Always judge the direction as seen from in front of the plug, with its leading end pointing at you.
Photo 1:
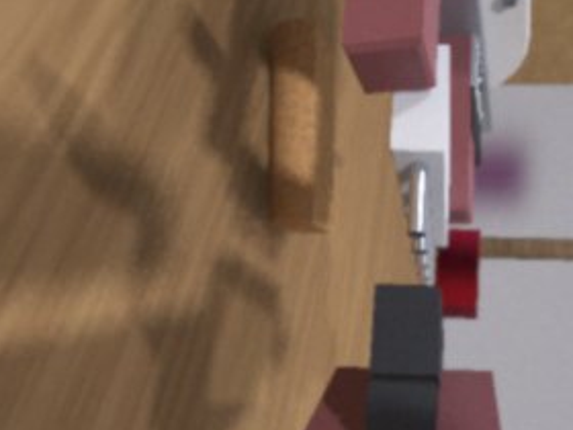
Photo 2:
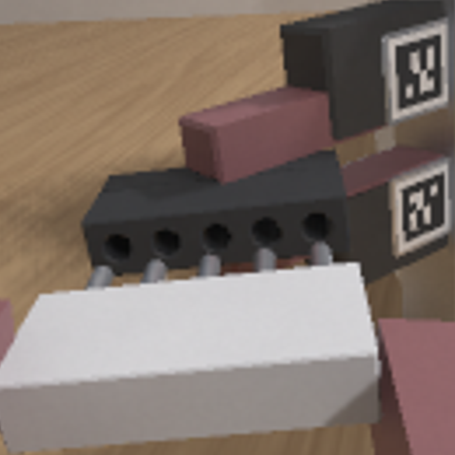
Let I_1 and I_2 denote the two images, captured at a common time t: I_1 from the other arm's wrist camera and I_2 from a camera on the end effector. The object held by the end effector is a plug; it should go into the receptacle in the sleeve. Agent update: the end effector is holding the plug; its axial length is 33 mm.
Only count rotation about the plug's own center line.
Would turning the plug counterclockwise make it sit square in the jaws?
yes
